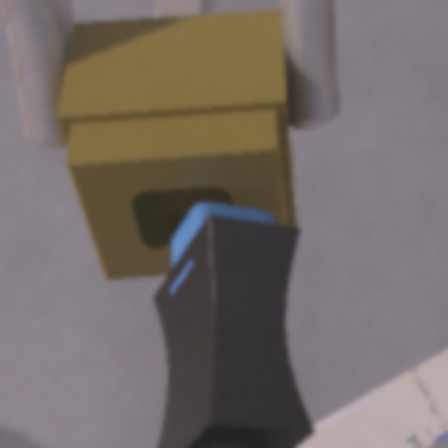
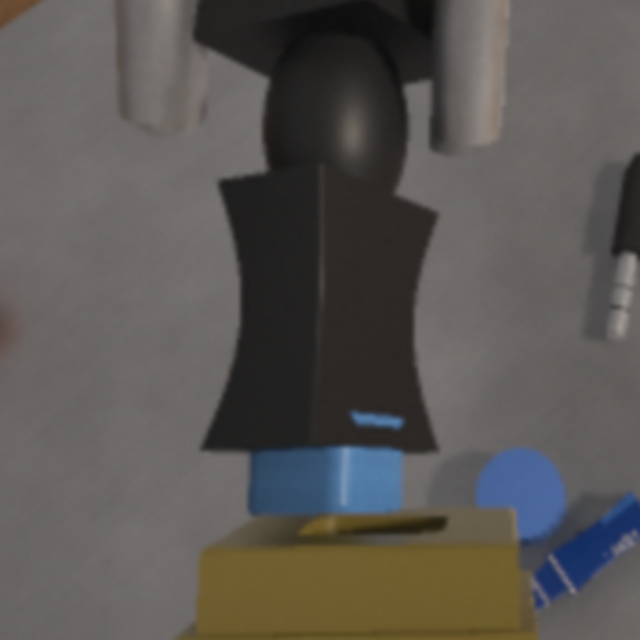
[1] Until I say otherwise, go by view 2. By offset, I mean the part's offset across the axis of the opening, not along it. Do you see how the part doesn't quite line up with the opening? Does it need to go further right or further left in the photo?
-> It needs to go further right.
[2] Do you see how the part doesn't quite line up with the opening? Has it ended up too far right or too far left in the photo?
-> It's ended up too far left.
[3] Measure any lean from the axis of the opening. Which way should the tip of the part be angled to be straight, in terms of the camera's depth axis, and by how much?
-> Away from the camera, 7°
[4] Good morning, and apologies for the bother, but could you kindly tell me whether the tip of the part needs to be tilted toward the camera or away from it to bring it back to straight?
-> Away
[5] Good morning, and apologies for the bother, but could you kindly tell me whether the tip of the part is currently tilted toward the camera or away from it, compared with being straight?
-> Toward
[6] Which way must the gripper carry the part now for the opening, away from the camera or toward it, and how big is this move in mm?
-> Toward the camera, 1.8 mm.
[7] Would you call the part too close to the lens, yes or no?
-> No
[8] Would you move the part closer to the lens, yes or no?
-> Yes
